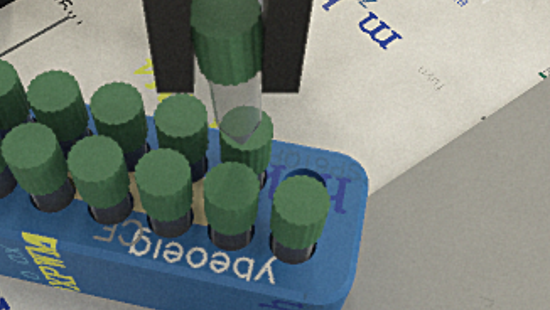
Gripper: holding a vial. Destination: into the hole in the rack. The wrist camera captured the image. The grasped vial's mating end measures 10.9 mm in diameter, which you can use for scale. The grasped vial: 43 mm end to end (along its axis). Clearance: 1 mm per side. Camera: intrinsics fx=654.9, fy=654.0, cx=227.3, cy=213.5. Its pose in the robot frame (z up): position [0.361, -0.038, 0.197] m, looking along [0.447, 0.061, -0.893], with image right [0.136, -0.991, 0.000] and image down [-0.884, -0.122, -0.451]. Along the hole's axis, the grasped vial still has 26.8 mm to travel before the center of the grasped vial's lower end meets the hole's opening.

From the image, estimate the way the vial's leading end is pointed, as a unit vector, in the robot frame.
[0.01, -0.09, -1.00]
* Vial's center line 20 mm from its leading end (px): (234, 88)
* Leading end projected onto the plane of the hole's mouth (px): (239, 193)
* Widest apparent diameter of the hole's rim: 46 px
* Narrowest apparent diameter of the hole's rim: 40 px
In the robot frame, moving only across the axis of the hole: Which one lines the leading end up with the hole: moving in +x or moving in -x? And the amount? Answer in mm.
+x, 4 mm
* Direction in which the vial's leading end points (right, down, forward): [0.09, 0.45, 0.89]
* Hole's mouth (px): (303, 188)
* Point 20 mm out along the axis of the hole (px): (312, 149)
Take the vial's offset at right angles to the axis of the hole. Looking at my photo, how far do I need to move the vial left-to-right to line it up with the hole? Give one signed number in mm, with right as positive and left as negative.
+17 mm
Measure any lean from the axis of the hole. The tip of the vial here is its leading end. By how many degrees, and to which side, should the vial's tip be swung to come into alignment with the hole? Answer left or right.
5 degrees, left
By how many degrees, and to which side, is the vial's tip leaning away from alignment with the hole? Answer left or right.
5 degrees, right
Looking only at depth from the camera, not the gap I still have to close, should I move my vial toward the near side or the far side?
Toward the far side.
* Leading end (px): (241, 139)
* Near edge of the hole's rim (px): (301, 208)
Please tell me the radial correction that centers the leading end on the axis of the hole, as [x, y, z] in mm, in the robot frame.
[3.9, -17.5, 0.0]
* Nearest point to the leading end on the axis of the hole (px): (315, 134)
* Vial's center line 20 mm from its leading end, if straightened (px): (243, 88)
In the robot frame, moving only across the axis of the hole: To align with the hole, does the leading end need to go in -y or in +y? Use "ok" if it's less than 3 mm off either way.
-y
